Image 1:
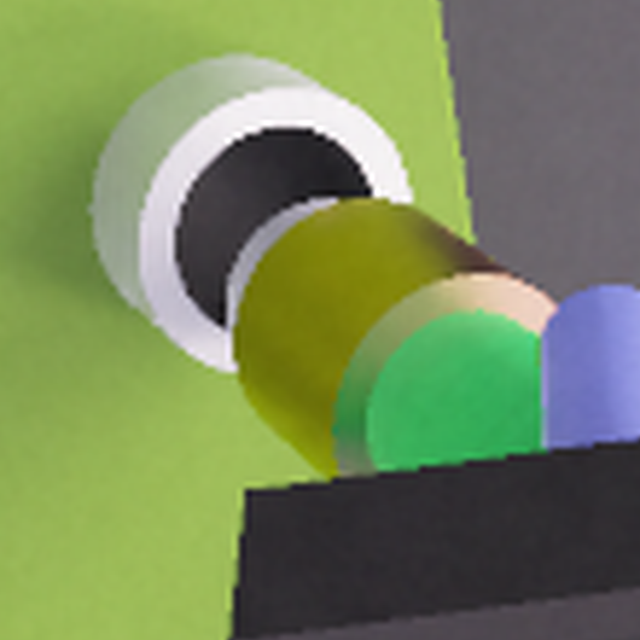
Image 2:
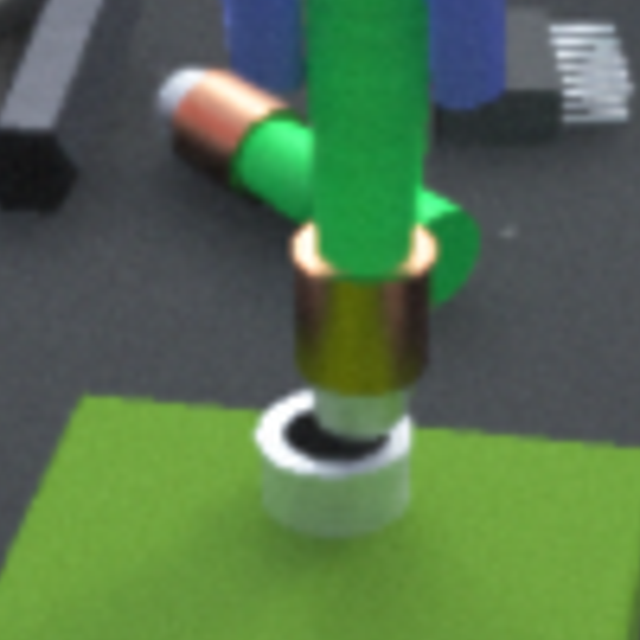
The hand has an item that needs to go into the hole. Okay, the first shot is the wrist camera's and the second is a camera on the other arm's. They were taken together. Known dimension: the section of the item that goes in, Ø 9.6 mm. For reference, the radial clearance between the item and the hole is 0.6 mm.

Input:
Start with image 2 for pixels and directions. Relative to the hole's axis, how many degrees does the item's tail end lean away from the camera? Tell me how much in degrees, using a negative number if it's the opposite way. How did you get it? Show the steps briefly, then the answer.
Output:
If it were straight, the item would be seen about 56° from end-on
It's seen about 56° from end-on
Its tail end leans 56 - 56 = 0°
Answer: 0
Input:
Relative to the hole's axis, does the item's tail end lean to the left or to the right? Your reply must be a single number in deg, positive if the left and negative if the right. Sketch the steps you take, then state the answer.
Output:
Tip at [360, 414]
30 mm back along its center line: [367, 137]
If it were straight, that would be at [361, 137]
The difference has a component of 6.1 px to the right
At about 11.17 px/mm, that's 6.1 / 11.17 = 0.5 mm
Its tail end leans asin(0.5 / 30) = 1° that way, so its tip points to the left
Answer: -1
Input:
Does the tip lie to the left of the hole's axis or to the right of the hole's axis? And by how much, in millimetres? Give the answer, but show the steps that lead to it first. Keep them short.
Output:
Tip at [360, 414], hole at [335, 432]
Gap along the axis ≈ 2.1 mm
Pushed straight in, it lands at [359, 432]
Its miss has a component of 24.7 px to the right
Scale that way ≈ 10.41 px/mm
Offset = 24.7 / 10.41 = 2.4 mm
Answer: Right, 2.4 mm
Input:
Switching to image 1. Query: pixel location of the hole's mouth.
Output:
[277, 232]
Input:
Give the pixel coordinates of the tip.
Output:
[307, 286]
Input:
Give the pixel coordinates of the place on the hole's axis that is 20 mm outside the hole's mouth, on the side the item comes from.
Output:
[441, 353]
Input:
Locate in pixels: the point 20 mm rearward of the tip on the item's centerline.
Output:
[476, 422]
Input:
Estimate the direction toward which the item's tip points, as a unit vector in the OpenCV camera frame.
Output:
[-0.41, -0.13, 0.90]
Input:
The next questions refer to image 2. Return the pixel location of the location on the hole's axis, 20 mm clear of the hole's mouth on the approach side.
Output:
[334, 253]
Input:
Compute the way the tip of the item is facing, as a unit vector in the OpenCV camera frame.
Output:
[0.04, 0.79, 0.61]
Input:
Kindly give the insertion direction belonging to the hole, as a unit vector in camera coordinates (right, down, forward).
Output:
[0.06, 0.80, 0.60]
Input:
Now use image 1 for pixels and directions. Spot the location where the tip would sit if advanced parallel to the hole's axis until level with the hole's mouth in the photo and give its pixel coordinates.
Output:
[291, 274]
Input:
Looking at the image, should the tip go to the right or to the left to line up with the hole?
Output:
Left
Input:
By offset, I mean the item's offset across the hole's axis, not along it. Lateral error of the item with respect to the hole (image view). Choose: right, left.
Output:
Right
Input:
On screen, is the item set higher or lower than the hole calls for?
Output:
lower
